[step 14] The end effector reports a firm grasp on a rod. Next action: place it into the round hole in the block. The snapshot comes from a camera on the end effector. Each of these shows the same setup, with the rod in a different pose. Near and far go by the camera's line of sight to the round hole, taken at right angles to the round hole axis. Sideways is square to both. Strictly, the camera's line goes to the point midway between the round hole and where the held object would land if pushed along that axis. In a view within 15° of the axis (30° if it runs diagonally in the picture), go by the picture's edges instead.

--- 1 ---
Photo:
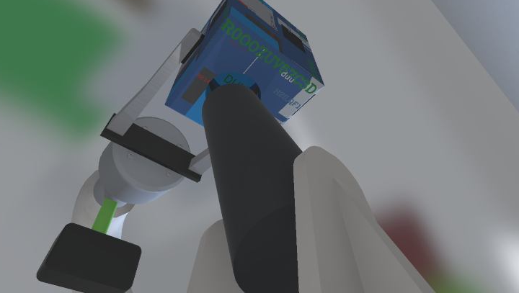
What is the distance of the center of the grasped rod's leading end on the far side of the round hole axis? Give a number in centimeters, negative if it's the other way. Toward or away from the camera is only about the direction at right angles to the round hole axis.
0.00
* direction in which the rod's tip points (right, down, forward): [-0.22, -0.38, 0.90]
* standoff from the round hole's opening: 1.26 cm

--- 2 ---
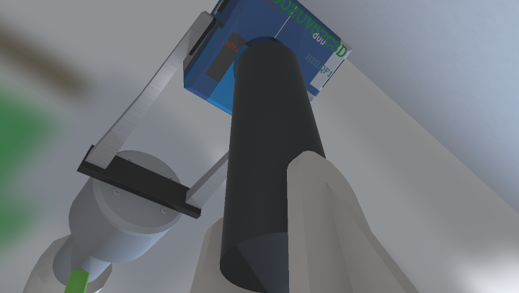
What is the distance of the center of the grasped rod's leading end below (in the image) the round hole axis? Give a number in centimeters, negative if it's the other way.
0.00
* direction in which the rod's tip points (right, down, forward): [0.00, -0.62, 0.78]
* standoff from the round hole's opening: 0.64 cm

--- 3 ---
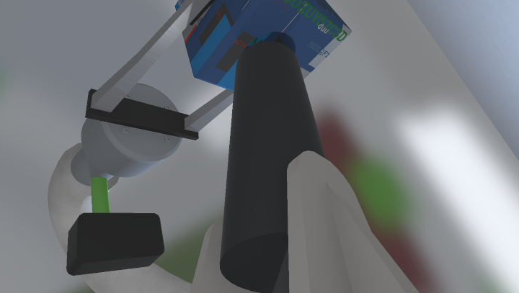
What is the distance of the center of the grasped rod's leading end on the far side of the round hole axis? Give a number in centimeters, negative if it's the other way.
-0.67
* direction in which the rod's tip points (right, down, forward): [0.00, -0.62, 0.78]
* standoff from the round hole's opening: 1.40 cm

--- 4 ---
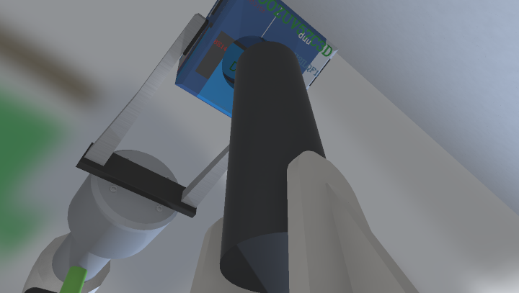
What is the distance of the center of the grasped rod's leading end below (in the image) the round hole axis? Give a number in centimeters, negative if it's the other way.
-0.03
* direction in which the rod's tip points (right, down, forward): [0.00, -0.62, 0.78]
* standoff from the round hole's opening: 1.33 cm

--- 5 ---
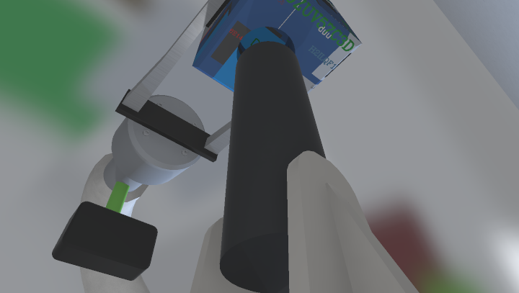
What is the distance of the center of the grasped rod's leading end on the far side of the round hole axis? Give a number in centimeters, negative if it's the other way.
0.00
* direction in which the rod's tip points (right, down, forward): [0.00, -0.62, 0.78]
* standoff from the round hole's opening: 1.50 cm

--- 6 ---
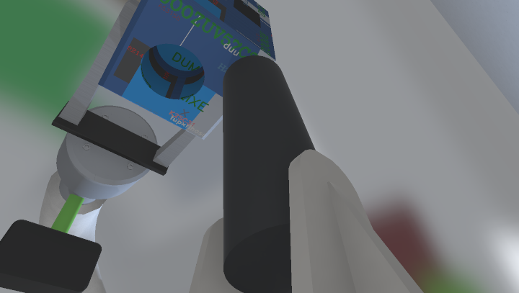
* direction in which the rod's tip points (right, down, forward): [-0.08, -0.55, 0.83]
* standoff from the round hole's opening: 0.17 cm

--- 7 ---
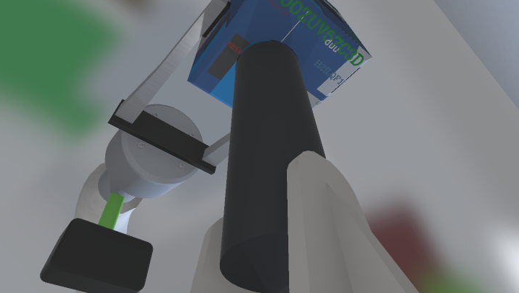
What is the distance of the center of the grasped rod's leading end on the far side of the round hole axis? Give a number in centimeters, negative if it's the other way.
0.00
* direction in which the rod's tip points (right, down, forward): [0.00, -0.62, 0.78]
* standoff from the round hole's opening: 0.11 cm
